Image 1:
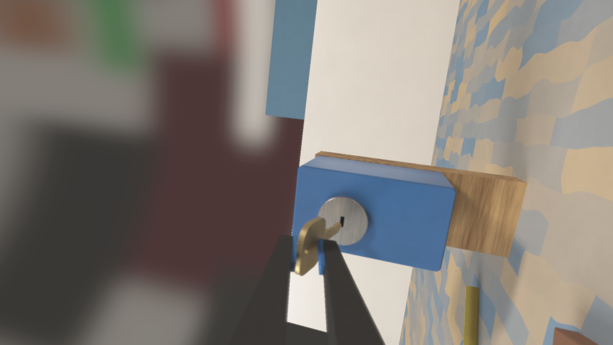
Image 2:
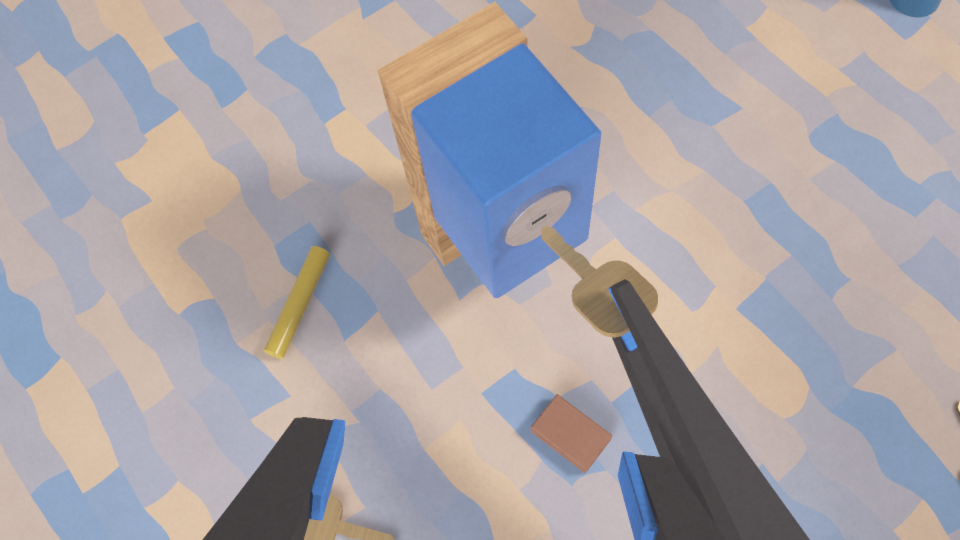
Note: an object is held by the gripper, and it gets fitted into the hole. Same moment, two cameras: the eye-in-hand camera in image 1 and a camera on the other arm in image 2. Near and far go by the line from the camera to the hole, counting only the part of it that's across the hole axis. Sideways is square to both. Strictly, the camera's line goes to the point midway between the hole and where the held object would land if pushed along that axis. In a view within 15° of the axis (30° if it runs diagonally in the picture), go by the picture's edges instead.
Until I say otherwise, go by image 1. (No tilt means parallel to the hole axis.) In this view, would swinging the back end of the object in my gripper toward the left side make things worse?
Yes
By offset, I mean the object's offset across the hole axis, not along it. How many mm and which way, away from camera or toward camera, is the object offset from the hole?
1 mm away from the camera.
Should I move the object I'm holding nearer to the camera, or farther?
I should move it nearer.
